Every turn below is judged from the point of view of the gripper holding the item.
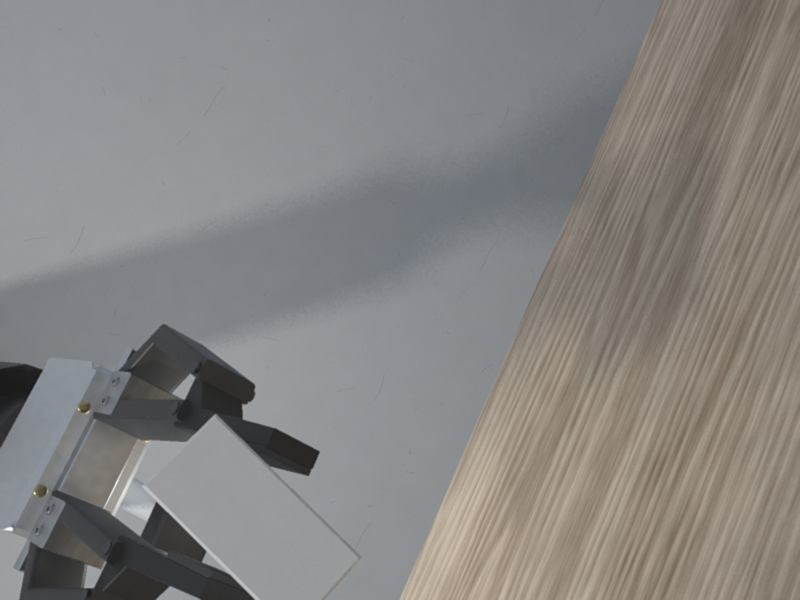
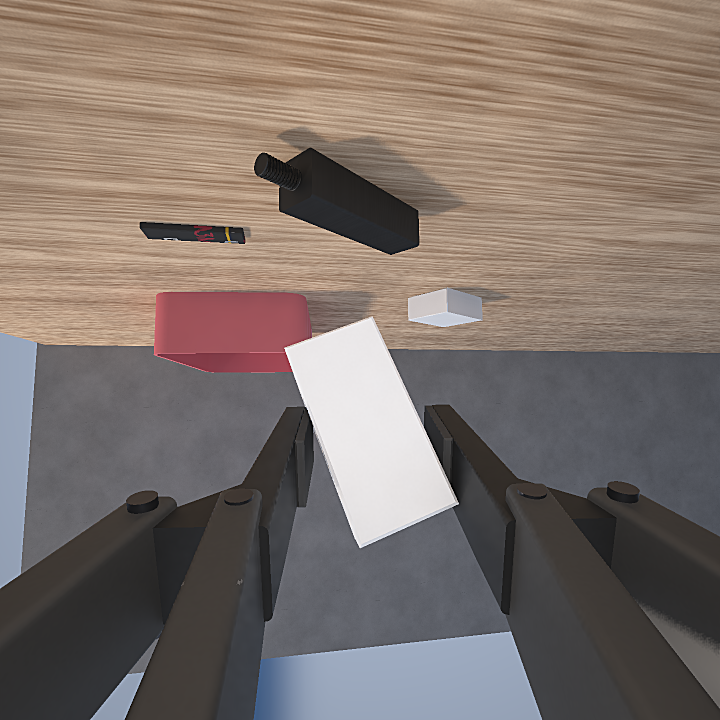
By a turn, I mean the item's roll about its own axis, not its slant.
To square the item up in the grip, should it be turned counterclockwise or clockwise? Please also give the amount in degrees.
clockwise, 21°
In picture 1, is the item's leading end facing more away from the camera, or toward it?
toward
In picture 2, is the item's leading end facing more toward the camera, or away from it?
away
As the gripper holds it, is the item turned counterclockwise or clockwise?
counterclockwise
